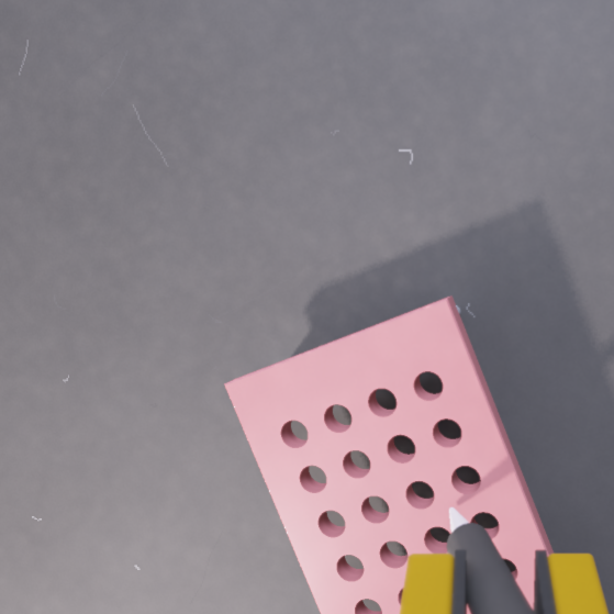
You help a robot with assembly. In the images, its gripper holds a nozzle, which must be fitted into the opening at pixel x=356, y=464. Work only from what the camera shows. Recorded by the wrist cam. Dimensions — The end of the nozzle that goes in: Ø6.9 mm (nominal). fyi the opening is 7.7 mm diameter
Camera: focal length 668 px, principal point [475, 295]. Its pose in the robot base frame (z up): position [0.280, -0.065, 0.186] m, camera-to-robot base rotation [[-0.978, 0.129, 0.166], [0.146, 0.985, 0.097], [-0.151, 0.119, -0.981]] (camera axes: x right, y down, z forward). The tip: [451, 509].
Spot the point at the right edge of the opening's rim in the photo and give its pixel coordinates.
[370, 465]
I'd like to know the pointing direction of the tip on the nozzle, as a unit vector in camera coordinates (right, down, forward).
[-0.19, 0.00, 0.98]
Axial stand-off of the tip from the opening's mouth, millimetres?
1.3 mm
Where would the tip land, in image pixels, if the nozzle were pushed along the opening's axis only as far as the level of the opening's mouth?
[452, 507]
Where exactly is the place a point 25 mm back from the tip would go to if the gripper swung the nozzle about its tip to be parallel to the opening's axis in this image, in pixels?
[430, 559]
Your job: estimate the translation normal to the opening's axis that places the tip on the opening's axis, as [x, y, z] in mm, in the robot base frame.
[23.9, -13.9, 0.0]
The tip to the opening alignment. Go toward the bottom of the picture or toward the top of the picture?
Up
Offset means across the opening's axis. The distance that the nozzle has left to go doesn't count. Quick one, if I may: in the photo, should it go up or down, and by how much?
Up, 10.2 mm
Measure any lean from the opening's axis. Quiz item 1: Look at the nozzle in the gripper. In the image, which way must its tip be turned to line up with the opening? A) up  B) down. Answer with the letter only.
A
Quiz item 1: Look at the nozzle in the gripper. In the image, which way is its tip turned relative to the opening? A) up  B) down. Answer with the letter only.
B
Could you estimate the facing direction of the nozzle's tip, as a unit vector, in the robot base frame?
[0.35, 0.07, -0.94]
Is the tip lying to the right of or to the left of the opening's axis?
Right
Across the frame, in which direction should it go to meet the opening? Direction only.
left
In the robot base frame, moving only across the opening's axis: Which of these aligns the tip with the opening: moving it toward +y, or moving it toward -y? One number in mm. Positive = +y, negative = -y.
-13.9
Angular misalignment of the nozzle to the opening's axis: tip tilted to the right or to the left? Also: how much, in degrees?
19° left
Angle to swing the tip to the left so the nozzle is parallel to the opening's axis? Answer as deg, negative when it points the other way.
-19
